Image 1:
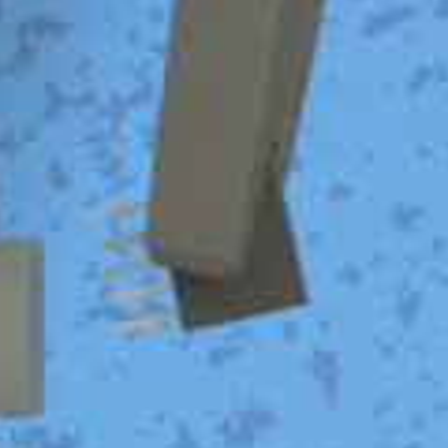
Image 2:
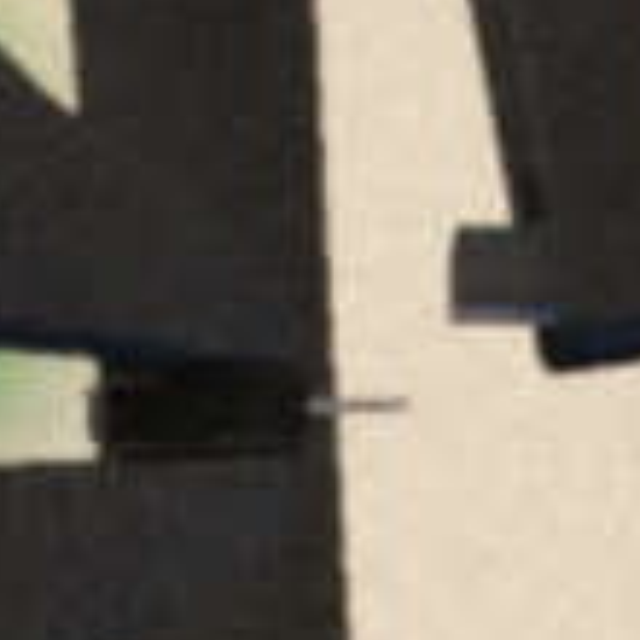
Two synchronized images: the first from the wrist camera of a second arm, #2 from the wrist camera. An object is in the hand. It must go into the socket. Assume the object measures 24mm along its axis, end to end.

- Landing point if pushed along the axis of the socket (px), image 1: (65, 273)
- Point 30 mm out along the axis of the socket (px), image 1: (293, 327)
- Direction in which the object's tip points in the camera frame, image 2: [0.99, -0.03, 0.14]
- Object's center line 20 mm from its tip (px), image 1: (262, 233)
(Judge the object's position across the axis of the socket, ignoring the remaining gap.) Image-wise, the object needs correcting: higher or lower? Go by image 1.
Lower
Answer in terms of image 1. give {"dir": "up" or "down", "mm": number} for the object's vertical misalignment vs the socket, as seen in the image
{"dir": "up", "mm": 6.5}
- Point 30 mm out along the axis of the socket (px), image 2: (94, 280)
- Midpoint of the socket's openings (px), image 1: (36, 328)
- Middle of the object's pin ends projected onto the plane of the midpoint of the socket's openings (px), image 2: (455, 404)
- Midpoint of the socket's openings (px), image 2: (451, 277)
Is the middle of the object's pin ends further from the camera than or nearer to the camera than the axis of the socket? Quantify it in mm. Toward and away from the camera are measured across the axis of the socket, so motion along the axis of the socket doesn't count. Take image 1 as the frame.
Further, 11.1 mm
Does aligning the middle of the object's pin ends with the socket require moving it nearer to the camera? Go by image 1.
Yes
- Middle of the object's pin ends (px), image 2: (389, 404)
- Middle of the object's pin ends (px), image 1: (106, 273)
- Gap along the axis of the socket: 5.2 mm
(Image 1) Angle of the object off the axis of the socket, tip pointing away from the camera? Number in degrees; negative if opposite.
-2
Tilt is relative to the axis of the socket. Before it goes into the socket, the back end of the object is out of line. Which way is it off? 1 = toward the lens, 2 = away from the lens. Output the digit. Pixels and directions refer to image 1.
2
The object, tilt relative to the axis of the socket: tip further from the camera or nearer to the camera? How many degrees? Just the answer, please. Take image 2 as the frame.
Further, 13 degrees
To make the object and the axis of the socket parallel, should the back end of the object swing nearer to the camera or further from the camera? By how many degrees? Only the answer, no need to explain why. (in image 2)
Further, 13 degrees
